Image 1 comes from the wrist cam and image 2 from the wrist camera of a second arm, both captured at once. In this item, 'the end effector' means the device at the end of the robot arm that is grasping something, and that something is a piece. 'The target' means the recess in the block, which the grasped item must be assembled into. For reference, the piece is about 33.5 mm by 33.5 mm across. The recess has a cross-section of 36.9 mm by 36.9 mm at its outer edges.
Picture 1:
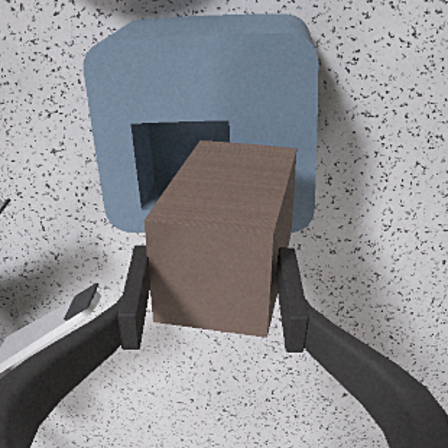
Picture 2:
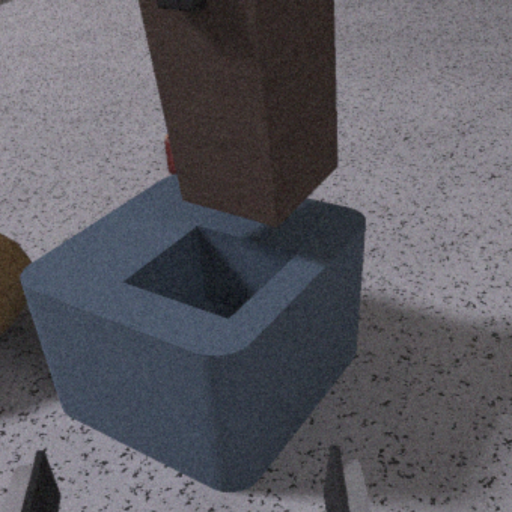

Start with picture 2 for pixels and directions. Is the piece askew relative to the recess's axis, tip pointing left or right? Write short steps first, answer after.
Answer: Tip at (260, 183)
30 mm back along its center line: (248, 83)
If it were straight, that would be at (256, 78)
The difference has a component of 8.6 px left
At about 3.77 px/mm, that's 8.6 / 3.77 = 2.3 mm
Its back end leans asin(2.3 / 30) = 4° that way, so its tip points right
Final answer: right
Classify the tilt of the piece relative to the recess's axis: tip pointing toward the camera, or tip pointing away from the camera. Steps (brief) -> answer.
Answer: Tip at (260, 183)
30 mm back along its center line: (248, 83)
If it were straight, that would be at (256, 78)
The difference has a component of 3.4 px toward the camera
At about 1.2 px/mm, that's 3.4 / 1.2 = 2.8 mm
Its back end leans asin(2.8 / 30) = 5° that way, so its tip points away from the camera
Final answer: away
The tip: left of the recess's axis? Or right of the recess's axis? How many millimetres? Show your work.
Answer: Tip at (260, 183), recess at (211, 267)
Gap along the axis ≈ 15.5 mm
Pushed straight in, it lands at (262, 230)
Its miss has a component of 53.0 px right
Scale that way ≈ 3.32 px/mm
Offset = 53.0 / 3.32 = 16.0 mm
Final answer: right, 16.0 mm
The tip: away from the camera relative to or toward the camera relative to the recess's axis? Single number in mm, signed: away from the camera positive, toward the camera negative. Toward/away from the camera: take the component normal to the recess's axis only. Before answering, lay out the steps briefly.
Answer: Picture 2: tip at (260, 183), recess at (211, 267)
Picture 1: tip at (247, 187), recess at (183, 167)
Let g be the gap along the axis, d the offset away from picture 2's camera, and s the offset to the right in picture 2
s ≈ 16.0 mm
In picture 2 it looks 23.1 mm out along the axis: 0.85 g + 0.53 d - 0.03 s = 23.1
In picture 1 it looks -1.2 mm out along the axis: 0.41 g - 0.78 d + 0.47 s = -1.2
Solving: g = 15.6 mm, d = 19.4 mm
Final answer: +19.4
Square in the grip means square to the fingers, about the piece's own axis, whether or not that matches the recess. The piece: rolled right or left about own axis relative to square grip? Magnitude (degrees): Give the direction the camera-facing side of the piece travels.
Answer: right, 1°
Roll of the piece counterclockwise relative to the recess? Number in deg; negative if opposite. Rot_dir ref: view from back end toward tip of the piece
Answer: -2
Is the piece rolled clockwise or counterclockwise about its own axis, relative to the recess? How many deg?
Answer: clockwise, 2°
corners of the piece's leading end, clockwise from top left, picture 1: (200, 140), (296, 148), (291, 233), (202, 224)
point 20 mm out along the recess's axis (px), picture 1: (174, 188)
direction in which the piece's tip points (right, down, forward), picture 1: [0.23, -0.60, 0.77]
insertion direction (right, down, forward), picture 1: [0.11, -0.61, 0.78]
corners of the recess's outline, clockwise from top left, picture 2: (122, 282), (197, 225), (298, 252), (228, 319)
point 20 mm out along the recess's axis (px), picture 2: (205, 204)
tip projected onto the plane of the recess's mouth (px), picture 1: (249, 170)
